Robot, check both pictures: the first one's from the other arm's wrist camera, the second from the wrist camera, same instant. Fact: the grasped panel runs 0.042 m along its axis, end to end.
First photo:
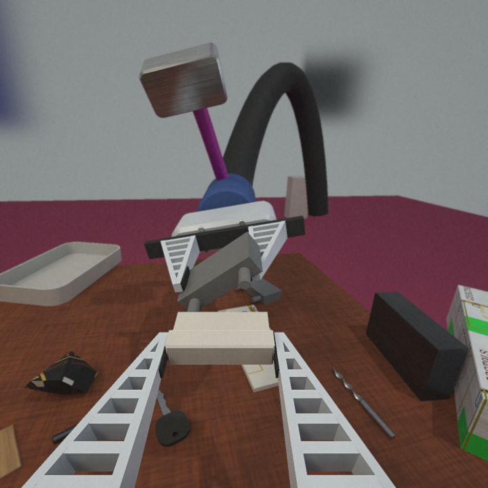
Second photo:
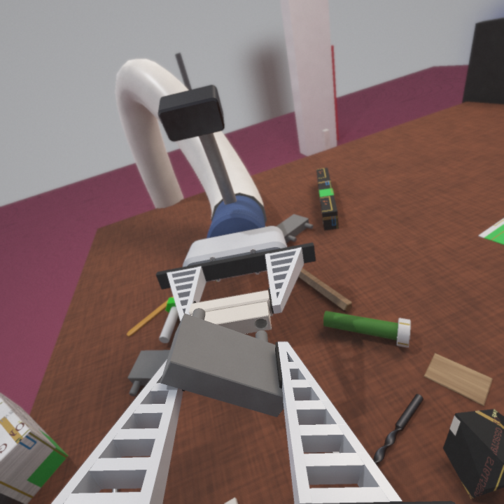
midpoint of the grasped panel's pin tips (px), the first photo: x=217, y=301
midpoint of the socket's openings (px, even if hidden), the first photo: x=223, y=318
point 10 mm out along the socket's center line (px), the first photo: x=223, y=305
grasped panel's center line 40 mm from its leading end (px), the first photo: x=221, y=261
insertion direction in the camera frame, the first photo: [0.00, 0.50, -0.86]
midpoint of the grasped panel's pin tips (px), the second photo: x=231, y=323
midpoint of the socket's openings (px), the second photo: x=229, y=329
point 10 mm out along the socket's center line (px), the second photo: x=228, y=341
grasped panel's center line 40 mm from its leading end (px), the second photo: x=227, y=386
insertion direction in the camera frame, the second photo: [0.00, -0.42, 0.91]
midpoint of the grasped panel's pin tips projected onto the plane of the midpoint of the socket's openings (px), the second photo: x=231, y=317
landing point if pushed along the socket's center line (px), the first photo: x=216, y=307

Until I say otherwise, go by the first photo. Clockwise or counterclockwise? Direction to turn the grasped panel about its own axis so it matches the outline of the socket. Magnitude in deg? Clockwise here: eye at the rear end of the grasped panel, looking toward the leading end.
counterclockwise, 37°

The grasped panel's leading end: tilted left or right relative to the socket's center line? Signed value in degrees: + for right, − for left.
1

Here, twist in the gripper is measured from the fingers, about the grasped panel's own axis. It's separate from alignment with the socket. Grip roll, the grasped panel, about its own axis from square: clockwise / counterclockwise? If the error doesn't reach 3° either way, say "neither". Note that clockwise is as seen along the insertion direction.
clockwise

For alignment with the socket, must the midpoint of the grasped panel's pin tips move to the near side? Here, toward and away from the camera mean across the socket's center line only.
no

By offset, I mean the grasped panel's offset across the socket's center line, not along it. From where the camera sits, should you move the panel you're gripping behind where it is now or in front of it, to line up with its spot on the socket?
Behind

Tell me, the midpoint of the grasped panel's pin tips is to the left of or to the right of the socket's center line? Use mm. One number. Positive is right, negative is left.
-3.8

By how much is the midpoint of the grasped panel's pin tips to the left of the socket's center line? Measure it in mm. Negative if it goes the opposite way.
3.8

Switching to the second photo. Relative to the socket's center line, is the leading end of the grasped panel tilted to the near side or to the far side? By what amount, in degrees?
near side, 1°

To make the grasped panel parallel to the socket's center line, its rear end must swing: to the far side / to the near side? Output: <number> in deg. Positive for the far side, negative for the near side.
-1
